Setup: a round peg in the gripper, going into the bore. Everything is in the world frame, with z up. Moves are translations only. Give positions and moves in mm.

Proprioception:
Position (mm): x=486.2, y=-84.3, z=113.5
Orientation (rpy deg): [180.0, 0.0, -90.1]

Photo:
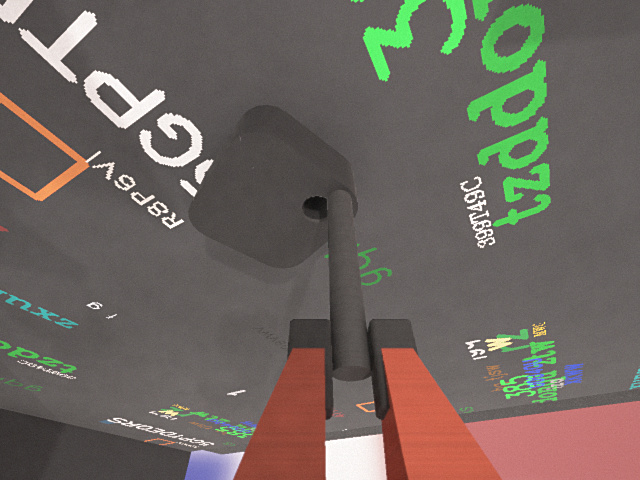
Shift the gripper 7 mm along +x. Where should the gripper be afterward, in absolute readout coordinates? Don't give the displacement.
x=493.2, y=-84.3, z=113.5
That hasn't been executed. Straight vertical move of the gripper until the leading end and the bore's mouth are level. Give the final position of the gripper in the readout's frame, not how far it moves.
x=486.2, y=-84.3, z=111.7
